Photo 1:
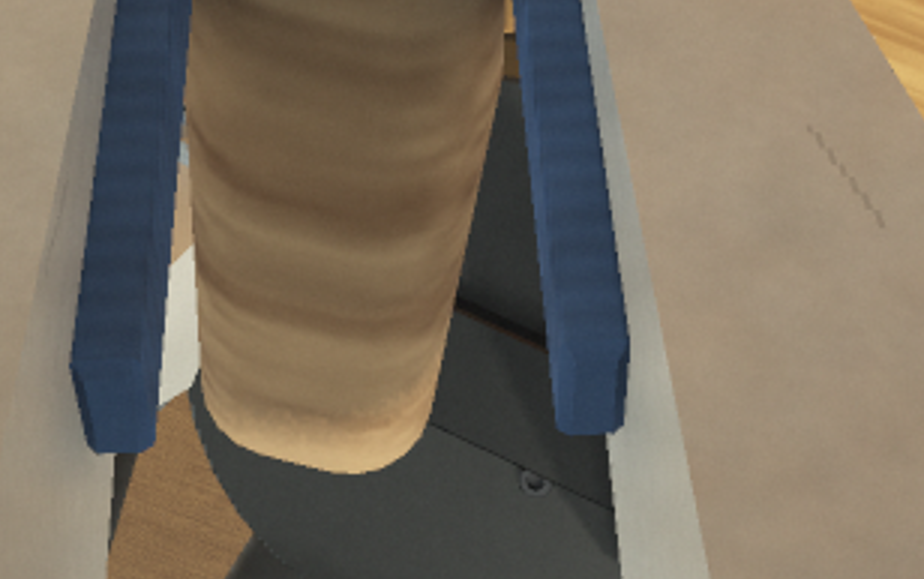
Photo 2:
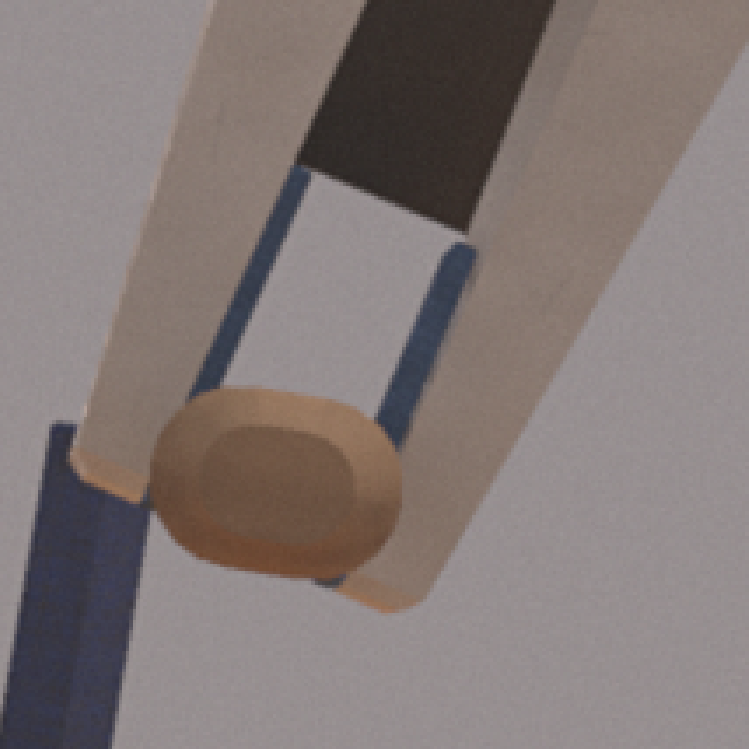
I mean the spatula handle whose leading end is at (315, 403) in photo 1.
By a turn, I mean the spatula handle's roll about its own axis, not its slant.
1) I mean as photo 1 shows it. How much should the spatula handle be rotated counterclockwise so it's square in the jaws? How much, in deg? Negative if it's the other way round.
15

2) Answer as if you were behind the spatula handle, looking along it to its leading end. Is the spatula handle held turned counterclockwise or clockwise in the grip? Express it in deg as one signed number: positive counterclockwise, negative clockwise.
-15
